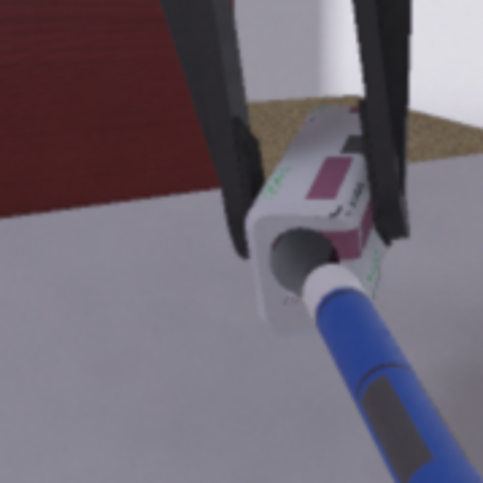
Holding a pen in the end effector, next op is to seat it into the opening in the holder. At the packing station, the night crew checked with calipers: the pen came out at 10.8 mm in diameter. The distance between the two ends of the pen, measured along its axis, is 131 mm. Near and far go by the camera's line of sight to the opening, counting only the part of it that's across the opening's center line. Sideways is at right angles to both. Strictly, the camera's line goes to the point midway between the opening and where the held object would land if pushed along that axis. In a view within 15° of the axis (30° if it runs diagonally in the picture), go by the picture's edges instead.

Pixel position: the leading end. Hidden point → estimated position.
(331, 291)

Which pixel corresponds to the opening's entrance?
(304, 263)

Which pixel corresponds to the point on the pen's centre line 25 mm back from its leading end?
(359, 342)

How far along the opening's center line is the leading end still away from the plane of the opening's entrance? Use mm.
13 mm

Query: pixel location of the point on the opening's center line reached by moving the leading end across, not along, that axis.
(292, 290)

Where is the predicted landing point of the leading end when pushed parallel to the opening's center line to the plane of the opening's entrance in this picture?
(341, 264)

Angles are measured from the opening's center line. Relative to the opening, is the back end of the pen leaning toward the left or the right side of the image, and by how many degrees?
Toward the right side, 17 degrees

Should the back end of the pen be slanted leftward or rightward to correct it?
It should be slanted leftward.

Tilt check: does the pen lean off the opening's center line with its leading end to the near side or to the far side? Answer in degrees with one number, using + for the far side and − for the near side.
11

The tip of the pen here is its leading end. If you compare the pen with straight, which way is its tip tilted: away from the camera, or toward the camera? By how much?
Away from the camera, 11 degrees

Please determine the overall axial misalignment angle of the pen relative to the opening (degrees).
20
